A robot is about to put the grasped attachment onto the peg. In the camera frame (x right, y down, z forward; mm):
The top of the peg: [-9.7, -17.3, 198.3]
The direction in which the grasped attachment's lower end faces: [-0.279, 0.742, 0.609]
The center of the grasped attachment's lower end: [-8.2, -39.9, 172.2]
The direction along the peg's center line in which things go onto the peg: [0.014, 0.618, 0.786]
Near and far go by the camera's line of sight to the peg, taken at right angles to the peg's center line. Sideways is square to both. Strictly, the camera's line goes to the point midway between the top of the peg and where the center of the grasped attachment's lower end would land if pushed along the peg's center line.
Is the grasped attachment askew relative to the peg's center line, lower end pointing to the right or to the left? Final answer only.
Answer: Left

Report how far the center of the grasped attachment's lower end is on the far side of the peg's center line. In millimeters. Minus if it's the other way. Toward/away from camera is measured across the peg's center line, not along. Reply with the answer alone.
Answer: 1

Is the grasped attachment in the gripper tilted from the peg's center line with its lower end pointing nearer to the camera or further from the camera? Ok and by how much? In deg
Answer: 11° nearer

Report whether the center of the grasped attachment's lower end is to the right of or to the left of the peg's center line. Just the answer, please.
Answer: Right
